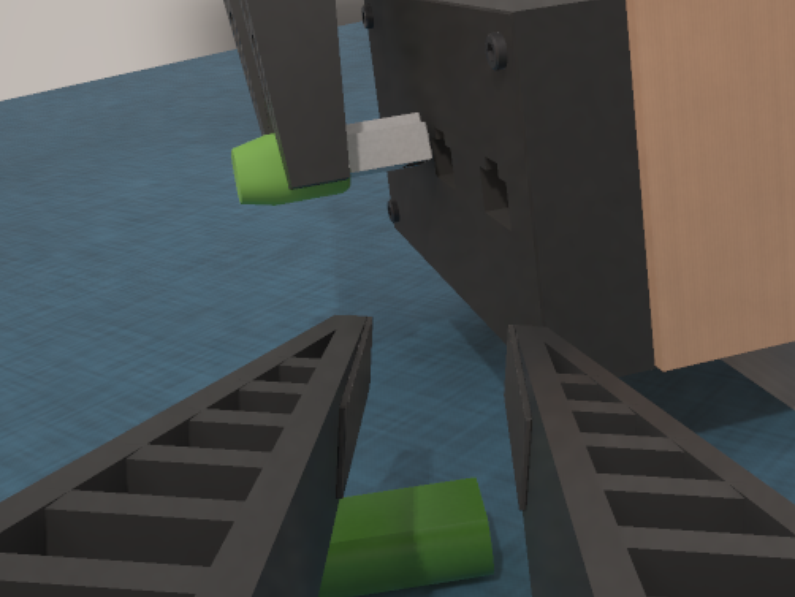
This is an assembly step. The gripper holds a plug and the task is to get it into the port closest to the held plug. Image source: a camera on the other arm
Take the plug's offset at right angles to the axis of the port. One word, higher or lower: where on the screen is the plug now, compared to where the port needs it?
higher
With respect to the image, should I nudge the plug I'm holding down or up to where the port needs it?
down
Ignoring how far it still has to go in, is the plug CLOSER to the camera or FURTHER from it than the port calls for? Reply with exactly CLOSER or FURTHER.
FURTHER
